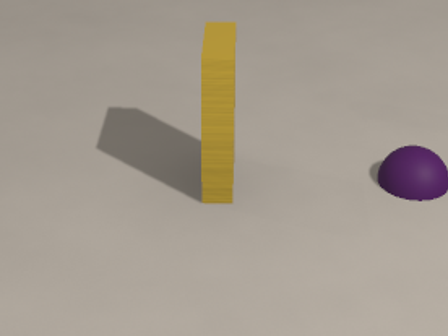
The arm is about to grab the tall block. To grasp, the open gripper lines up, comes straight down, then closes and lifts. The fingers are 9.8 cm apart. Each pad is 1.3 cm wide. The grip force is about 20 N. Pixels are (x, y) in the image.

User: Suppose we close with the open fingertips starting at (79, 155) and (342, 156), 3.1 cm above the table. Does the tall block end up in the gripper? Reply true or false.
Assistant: false
